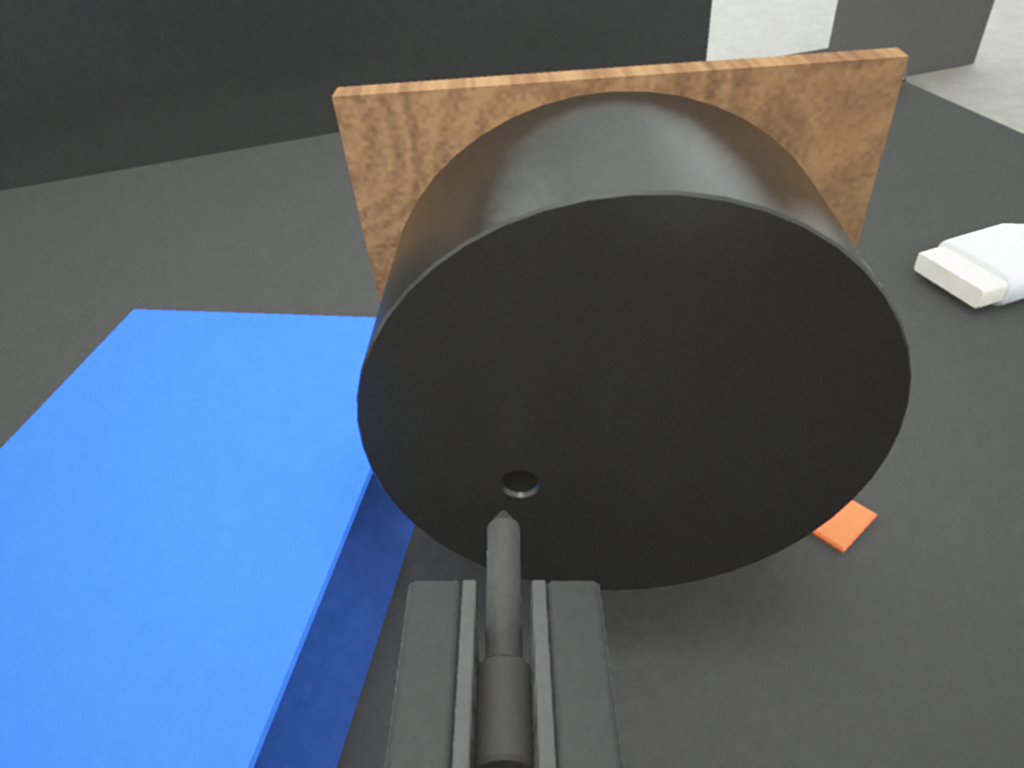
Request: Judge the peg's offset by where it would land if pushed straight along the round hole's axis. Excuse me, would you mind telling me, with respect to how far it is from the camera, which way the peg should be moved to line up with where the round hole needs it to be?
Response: Nearer the camera
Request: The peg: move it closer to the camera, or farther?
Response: Closer
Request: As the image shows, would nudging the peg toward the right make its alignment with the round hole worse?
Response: No
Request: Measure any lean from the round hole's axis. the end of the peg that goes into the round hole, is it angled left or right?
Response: left
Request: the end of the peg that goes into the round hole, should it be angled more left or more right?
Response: right
